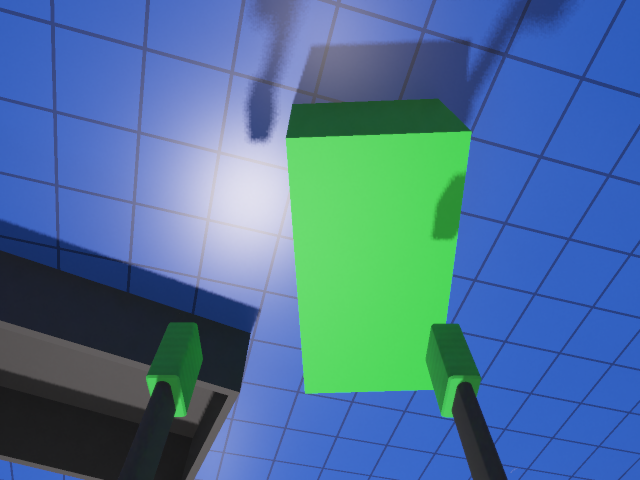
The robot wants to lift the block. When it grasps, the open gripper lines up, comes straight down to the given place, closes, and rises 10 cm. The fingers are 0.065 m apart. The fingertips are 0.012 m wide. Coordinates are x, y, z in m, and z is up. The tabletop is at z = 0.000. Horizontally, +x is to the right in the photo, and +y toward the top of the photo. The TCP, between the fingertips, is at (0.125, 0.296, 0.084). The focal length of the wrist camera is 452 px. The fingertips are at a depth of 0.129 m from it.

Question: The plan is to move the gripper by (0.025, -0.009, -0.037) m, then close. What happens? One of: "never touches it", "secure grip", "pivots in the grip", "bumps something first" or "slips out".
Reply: never touches it

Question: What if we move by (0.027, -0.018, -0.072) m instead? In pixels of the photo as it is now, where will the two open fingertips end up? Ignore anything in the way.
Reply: (303, 258) and (450, 259)

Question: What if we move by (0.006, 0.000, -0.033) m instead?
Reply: (238, 274) and (424, 275)

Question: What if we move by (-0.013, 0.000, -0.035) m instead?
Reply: (184, 273) and (368, 274)

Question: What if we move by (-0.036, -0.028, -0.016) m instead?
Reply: (115, 370) and (303, 371)

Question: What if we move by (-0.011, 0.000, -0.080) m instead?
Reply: (215, 214) and (363, 215)

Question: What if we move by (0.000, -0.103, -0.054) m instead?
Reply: (251, 422) and (380, 422)

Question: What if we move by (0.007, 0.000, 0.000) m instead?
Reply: (226, 341) and (453, 342)
